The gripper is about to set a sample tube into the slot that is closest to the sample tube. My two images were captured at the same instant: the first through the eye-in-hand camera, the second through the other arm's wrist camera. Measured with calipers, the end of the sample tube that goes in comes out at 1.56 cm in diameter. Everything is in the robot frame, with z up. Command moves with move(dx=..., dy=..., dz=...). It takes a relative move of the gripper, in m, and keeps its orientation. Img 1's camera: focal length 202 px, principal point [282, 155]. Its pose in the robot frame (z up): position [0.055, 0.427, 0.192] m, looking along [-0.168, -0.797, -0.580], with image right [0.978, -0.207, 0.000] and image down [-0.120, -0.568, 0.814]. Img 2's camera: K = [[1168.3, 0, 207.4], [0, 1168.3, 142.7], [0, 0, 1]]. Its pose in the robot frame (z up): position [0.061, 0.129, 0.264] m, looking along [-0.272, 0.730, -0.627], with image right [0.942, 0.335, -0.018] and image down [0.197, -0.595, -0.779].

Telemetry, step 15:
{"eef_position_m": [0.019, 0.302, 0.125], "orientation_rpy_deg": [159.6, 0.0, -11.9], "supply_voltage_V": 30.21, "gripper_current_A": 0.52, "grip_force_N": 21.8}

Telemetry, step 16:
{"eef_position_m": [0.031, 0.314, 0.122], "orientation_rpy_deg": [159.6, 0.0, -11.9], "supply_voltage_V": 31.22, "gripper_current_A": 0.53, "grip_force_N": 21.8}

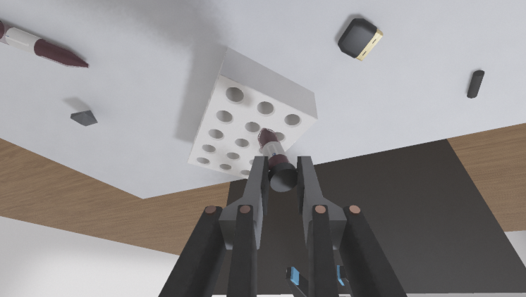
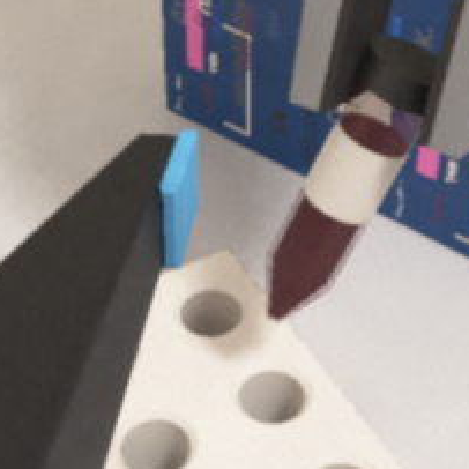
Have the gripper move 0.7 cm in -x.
move(dx=-0.007, dy=0.000, dz=0.000)
